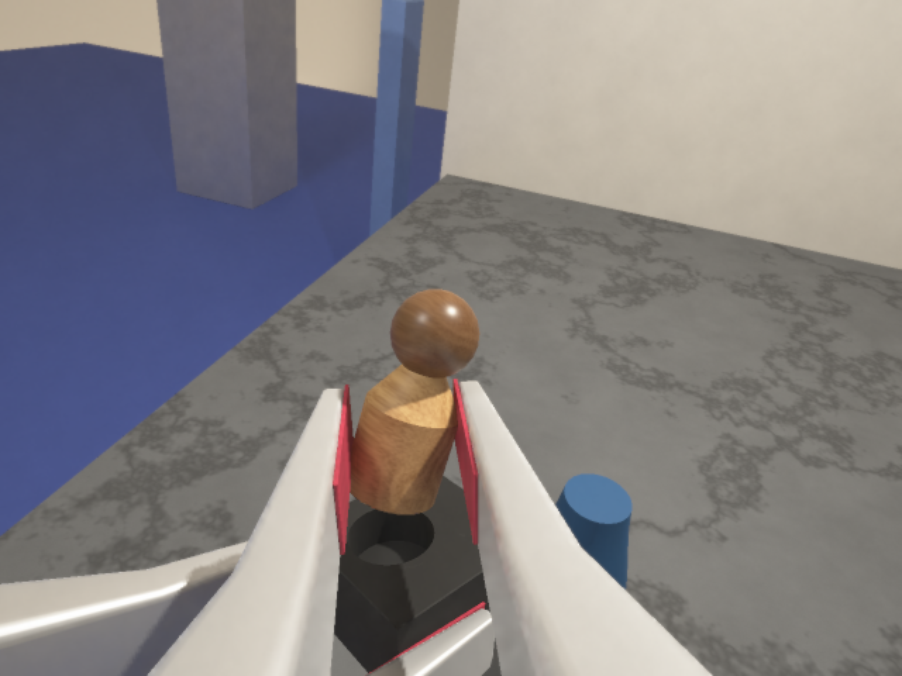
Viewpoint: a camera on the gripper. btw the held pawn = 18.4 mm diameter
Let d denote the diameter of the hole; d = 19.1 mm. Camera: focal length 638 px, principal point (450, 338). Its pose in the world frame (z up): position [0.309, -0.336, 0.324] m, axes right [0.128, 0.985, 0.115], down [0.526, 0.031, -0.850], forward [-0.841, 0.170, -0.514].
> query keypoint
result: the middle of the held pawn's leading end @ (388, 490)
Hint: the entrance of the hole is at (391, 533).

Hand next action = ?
Tilt the held pawn's tail end 18° to the left and 9° toward the viewer, pivoting on its leading end. Move the held pawn 9.4 mm away from the viewer. Then push it straight in.

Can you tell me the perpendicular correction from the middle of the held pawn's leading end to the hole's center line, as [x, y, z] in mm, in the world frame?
[-9.3, 0.1, -1.4]

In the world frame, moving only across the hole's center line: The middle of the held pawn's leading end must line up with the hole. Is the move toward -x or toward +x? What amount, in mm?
9.3 mm -x
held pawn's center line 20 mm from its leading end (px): (416, 396)
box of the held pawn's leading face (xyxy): [345, 468, 431, 514]
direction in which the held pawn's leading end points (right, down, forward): [-0.28, 0.94, 0.21]
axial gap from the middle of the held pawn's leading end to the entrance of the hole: 18.6 mm
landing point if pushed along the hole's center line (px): (393, 564)
